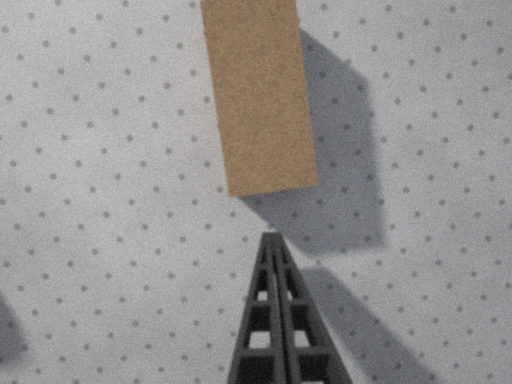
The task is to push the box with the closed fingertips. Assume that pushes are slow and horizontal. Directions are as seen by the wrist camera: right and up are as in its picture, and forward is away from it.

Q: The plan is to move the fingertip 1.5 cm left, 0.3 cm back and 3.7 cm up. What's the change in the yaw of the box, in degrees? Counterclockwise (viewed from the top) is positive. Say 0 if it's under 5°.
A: -11

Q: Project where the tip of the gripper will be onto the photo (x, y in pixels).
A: [239, 163]

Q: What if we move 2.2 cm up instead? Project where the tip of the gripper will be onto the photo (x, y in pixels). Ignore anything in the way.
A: [271, 196]

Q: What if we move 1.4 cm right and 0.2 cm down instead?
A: [299, 245]

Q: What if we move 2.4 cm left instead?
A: [221, 241]
